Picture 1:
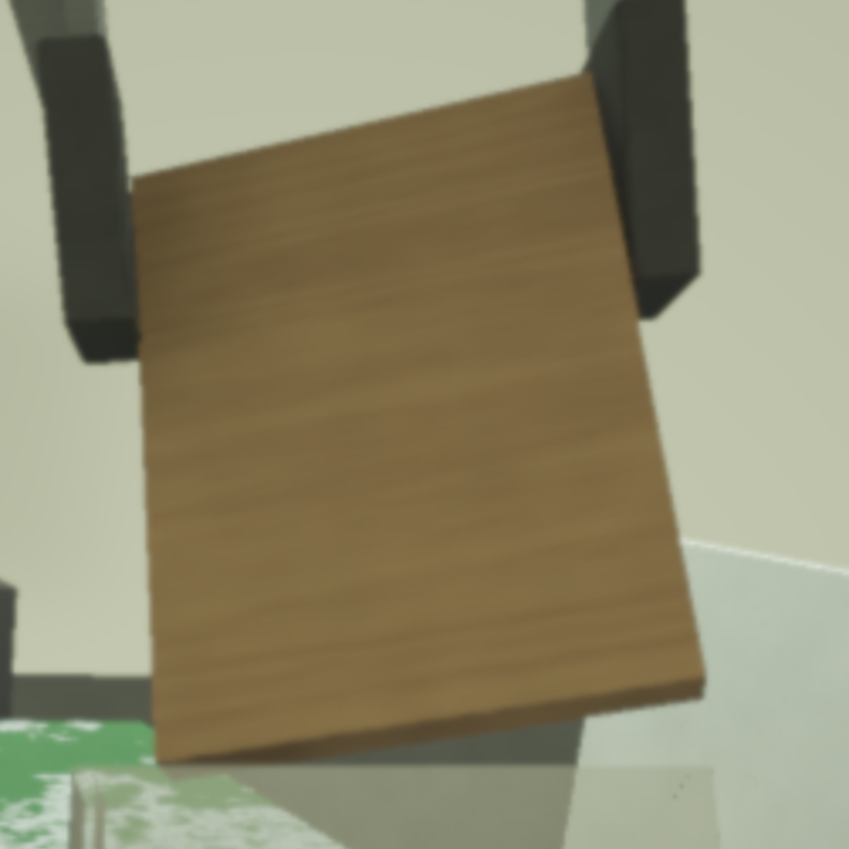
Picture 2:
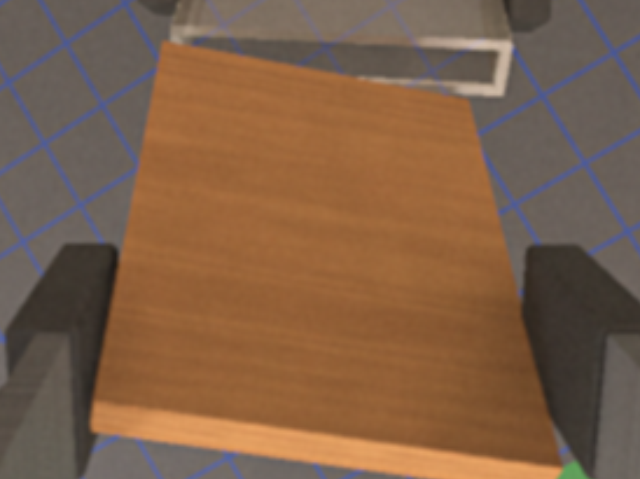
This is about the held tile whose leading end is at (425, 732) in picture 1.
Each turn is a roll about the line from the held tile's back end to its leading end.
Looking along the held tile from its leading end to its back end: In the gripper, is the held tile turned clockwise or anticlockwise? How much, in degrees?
Anticlockwise, 11.6 degrees

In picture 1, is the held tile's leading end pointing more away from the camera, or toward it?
Toward
